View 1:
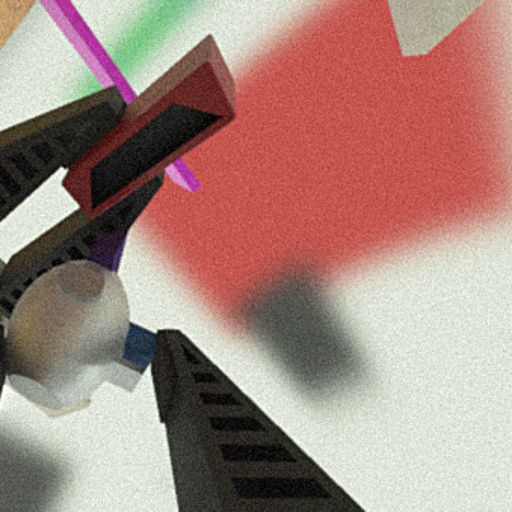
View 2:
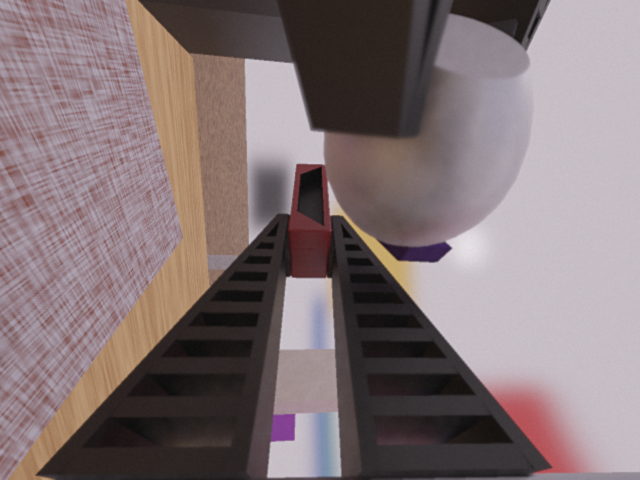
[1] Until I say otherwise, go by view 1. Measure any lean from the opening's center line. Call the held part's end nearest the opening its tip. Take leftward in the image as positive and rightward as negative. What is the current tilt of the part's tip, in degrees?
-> -10°
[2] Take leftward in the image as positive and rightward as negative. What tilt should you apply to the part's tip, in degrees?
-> 10°
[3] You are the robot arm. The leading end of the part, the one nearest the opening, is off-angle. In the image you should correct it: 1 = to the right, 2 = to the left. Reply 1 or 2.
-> 2
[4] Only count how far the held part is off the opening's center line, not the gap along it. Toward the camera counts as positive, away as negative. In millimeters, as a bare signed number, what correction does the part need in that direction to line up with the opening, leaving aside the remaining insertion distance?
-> 32
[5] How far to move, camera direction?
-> 32 mm toward the camera.
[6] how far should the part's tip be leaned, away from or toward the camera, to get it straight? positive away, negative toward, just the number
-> +14°
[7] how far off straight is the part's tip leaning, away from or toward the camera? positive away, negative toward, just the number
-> -14°
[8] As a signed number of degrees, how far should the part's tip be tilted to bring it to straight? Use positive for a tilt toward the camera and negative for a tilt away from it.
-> -14°
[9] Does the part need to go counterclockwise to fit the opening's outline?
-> No
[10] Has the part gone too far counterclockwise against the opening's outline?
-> Yes
